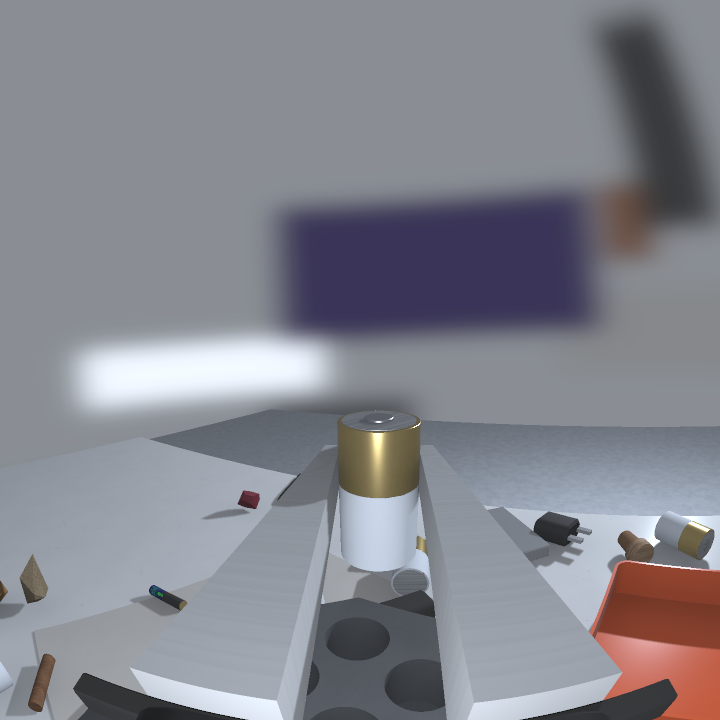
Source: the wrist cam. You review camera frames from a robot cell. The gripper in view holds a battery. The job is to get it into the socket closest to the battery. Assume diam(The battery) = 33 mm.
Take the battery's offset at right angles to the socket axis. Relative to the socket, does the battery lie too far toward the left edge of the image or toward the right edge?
It lies too far toward the right edge.

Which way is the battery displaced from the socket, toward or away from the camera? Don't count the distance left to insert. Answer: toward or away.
toward
